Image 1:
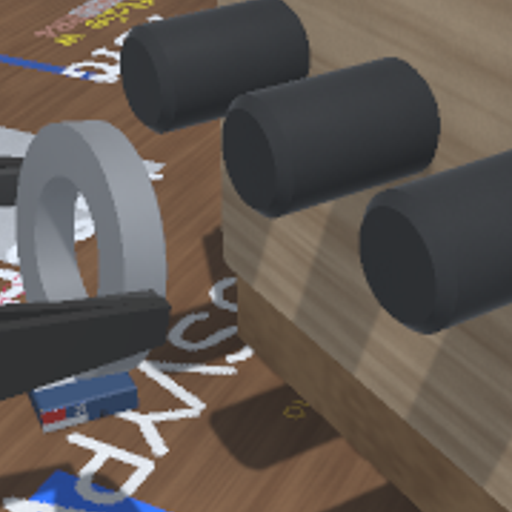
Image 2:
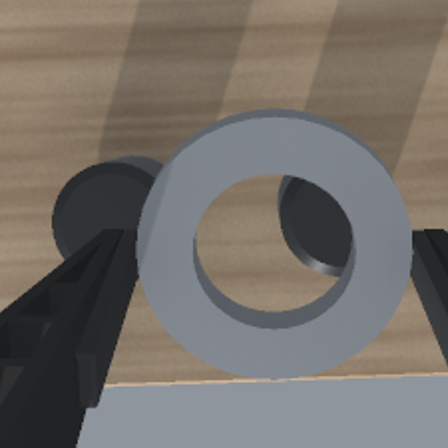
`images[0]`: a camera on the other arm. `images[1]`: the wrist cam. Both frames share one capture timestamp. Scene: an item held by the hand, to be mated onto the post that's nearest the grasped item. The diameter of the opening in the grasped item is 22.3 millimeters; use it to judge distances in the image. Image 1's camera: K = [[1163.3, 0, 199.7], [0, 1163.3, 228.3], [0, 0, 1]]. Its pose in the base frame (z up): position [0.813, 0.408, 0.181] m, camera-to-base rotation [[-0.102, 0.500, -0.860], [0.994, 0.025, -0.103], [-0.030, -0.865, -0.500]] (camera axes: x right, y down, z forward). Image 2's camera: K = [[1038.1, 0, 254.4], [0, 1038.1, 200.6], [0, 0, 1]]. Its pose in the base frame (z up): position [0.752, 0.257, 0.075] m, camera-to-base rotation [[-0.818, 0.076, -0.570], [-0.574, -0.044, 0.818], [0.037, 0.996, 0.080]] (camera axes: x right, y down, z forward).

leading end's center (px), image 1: (105, 246)
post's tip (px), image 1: (247, 159)
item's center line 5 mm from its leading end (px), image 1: (75, 250)
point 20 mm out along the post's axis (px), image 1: (142, 190)
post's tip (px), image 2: (342, 216)
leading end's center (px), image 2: (273, 238)
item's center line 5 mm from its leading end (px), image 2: (274, 249)
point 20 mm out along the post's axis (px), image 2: (352, 228)
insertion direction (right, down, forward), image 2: [0.01, -0.08, 1.00]
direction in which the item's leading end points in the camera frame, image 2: [0.01, -0.27, 0.96]
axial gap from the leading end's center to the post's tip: 32.5 mm
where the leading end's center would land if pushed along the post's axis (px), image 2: (271, 216)
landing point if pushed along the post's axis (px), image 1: (287, 190)
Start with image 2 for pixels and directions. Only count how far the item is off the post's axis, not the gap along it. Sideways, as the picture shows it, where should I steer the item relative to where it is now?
Further right
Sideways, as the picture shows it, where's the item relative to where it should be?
Too far left
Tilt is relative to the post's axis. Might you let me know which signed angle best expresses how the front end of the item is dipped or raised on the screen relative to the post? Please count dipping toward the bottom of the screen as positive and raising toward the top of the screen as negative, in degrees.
-11°
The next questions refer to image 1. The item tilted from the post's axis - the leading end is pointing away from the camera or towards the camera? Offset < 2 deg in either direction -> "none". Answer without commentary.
away
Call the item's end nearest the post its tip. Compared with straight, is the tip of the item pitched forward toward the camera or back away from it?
The tip is pitched back away from the camera.
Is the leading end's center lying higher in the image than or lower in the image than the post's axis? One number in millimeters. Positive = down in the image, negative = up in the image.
6.7
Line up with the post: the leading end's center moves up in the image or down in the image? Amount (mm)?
6.7 mm up
